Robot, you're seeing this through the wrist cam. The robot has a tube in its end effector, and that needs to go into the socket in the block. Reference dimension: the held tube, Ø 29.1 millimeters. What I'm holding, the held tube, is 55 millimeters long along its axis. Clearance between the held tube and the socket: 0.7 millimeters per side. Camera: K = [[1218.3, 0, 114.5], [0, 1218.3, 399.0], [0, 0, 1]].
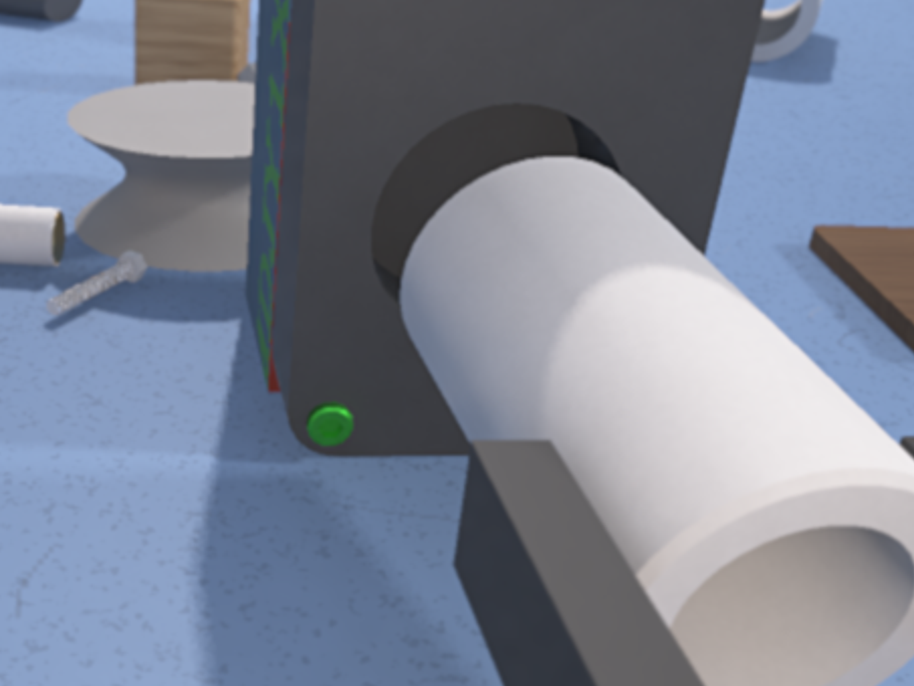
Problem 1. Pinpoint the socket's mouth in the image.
[497, 228]

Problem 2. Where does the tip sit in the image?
[525, 274]

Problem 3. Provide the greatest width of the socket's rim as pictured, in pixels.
265

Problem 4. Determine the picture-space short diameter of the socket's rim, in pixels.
225

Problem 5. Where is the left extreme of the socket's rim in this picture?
[371, 228]

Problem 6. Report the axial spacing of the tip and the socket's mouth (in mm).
10

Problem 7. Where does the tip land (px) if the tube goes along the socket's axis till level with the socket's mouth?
[500, 242]

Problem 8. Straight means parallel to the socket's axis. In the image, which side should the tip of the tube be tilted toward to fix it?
Right

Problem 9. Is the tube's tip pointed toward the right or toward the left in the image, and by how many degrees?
Toward the left, 6°

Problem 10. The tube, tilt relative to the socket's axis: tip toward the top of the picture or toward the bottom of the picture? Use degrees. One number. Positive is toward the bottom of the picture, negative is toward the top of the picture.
-7

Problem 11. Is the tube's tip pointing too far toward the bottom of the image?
No

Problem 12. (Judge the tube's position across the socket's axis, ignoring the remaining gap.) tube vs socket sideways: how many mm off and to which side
1 mm, right

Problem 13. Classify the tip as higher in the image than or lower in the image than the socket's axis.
lower

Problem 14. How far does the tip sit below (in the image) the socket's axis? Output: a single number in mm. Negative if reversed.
2
